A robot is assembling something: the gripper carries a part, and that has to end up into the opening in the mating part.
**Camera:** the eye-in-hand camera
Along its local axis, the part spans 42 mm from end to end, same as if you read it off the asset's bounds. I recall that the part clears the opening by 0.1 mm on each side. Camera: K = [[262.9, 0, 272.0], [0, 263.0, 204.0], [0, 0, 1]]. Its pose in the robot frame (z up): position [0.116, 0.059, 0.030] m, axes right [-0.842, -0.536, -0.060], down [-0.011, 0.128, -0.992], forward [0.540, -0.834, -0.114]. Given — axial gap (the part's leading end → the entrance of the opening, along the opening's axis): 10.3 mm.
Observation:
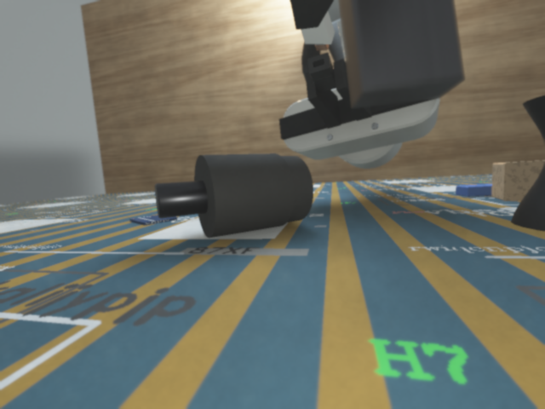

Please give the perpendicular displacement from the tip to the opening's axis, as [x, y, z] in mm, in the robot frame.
[4.2, 0.9, -0.9]
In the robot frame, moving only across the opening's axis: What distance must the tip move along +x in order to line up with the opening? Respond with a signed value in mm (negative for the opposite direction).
4
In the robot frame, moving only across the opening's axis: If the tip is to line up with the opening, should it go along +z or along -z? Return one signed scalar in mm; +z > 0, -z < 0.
-1
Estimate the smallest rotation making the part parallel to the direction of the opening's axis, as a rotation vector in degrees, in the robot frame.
[-5, -1, 1]
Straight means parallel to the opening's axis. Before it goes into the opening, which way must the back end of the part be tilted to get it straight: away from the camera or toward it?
The back end must be tilted 5° toward the camera.
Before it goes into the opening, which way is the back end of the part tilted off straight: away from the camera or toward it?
The back end is tilted 5° away from the camera.
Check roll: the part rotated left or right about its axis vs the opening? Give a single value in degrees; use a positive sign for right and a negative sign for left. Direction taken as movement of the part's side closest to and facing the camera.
-22
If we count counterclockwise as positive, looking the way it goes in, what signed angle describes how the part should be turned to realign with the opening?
22°
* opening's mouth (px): [318, 63]
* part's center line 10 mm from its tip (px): [318, 33]
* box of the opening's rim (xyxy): [312, 58, 324, 67]
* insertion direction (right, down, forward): [0.38, 0.03, 0.92]
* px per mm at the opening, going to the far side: 1.8
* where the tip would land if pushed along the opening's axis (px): [326, 59]
